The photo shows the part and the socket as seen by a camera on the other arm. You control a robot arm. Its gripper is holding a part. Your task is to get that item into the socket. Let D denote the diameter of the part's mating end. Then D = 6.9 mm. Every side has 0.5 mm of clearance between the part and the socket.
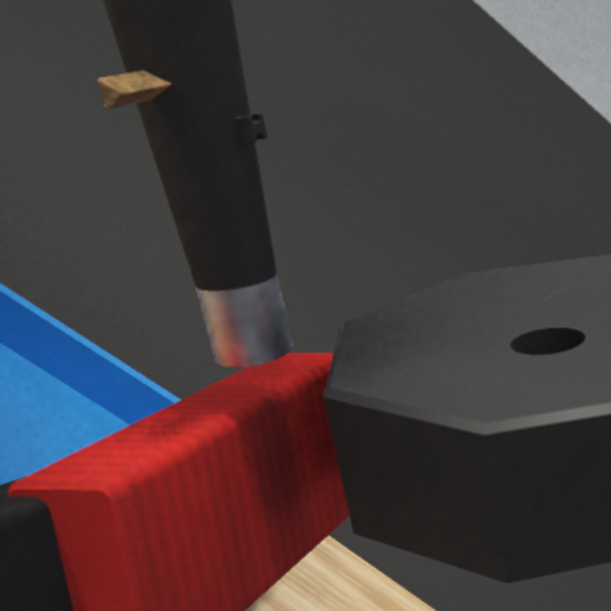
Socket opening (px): (548, 340)
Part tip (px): (254, 354)
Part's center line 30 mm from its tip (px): (174, 23)
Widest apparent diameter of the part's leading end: 80 px
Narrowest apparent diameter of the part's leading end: 23 px
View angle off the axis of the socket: 70 degrees
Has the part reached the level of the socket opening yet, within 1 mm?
No
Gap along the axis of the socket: 3.8 mm
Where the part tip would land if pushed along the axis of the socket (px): (263, 390)
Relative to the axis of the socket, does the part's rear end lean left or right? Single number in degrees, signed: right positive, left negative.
0
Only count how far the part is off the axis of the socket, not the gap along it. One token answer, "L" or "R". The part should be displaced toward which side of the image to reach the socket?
R
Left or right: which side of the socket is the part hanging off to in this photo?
left
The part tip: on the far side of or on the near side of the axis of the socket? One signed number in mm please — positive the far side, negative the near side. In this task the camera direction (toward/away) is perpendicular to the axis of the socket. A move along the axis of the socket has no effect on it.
-0.3
